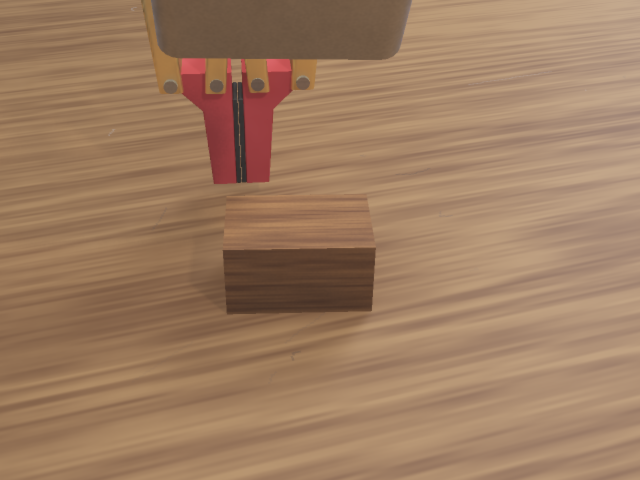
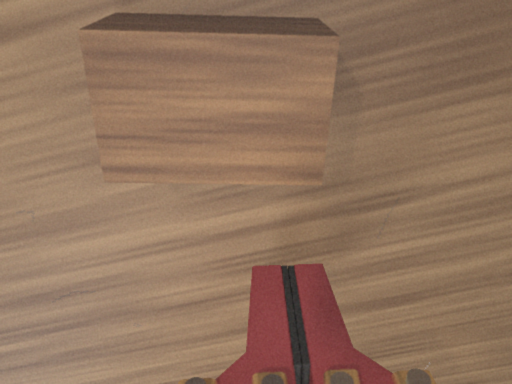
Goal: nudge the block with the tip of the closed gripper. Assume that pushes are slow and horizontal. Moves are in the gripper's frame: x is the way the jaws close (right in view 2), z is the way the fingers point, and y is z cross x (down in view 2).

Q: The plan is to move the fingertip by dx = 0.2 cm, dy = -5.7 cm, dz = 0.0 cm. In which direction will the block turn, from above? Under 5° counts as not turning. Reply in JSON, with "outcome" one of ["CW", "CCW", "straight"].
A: {"outcome": "CCW"}

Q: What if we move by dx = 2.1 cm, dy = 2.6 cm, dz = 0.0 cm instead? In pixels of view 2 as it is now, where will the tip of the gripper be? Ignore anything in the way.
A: [350, 341]
